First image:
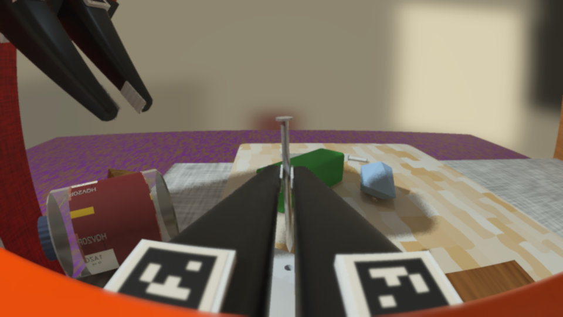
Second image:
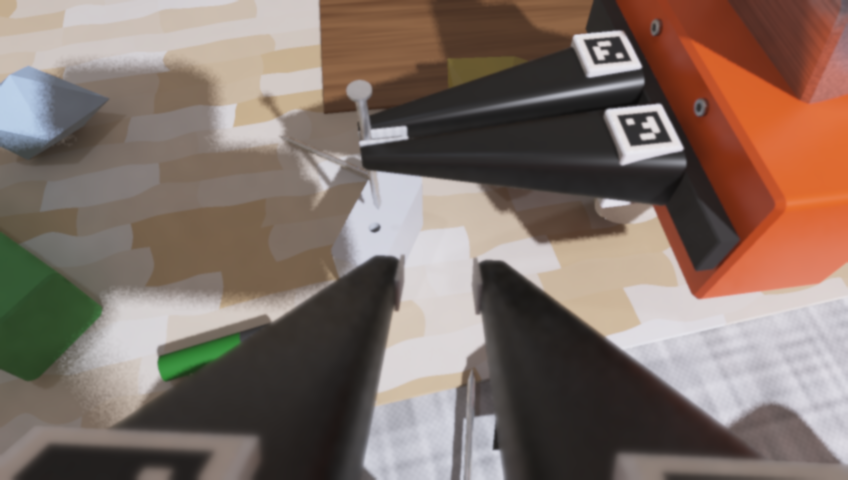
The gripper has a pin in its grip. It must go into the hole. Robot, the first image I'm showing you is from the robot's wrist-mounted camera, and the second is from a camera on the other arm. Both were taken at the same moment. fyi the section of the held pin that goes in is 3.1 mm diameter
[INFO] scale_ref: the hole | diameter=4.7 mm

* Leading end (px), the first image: (289, 252)
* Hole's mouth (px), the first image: (288, 267)
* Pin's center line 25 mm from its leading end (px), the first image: (288, 205)
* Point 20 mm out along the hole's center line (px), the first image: (290, 235)
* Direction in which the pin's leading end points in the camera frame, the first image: [0.05, 0.96, 0.28]
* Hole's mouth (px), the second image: (374, 227)
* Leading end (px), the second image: (378, 209)
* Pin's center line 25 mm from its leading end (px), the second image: (372, 170)
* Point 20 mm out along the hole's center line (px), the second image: (369, 197)
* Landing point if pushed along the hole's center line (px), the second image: (380, 226)
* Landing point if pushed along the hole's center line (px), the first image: (289, 270)
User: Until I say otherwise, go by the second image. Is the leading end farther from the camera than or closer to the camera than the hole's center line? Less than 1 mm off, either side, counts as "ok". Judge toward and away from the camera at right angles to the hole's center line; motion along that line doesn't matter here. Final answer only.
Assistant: ok
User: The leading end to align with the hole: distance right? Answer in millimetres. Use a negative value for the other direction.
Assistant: -2.4
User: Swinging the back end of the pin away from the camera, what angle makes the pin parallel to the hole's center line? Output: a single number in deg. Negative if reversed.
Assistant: 3
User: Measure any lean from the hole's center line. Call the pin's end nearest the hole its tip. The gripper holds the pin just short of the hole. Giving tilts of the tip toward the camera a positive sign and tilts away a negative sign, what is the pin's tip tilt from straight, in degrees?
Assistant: -3°
